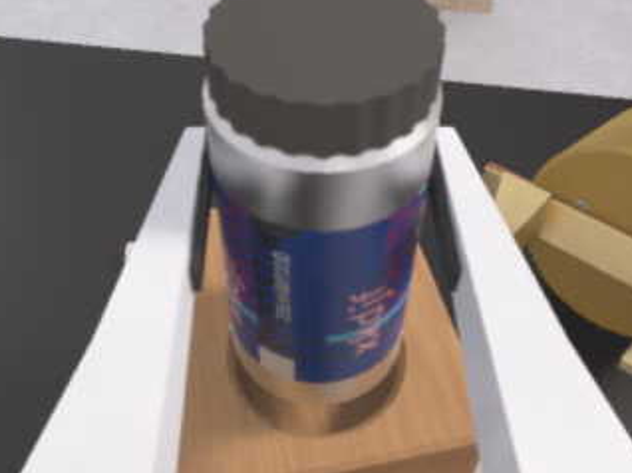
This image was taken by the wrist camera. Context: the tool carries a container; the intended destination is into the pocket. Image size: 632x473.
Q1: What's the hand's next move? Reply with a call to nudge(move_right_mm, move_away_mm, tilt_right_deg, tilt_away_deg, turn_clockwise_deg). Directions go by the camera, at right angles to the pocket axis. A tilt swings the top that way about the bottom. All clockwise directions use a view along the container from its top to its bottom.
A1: nudge(0.0, -0.4, 0, 0, 0)
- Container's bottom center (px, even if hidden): (316, 329)
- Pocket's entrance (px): (316, 350)
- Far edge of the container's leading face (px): (318, 267)
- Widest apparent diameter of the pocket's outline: 166 px
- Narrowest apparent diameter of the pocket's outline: 148 px
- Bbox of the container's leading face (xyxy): [240, 267, 392, 401]
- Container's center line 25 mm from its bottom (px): (317, 275)
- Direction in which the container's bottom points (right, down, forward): [0.01, 0.72, 0.69]
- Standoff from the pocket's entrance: 10.4 mm
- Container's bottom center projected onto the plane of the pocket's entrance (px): (316, 349)
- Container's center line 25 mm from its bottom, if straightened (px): (317, 275)
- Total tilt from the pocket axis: 0°
